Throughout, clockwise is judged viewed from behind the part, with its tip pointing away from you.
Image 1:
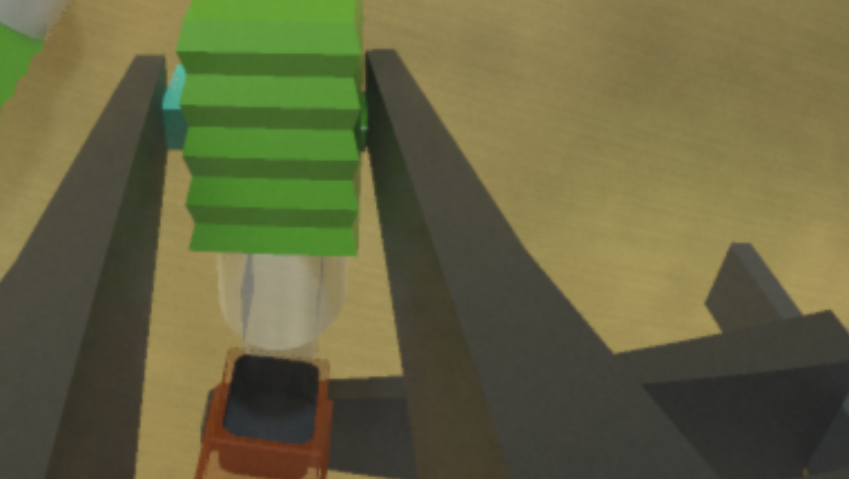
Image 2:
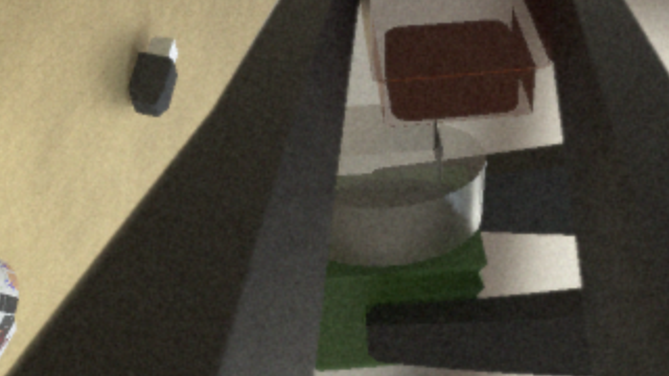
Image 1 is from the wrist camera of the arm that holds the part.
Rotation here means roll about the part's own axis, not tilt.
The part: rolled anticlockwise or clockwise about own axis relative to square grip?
clockwise
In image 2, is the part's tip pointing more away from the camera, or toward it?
toward
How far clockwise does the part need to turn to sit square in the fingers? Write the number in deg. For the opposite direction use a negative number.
-6
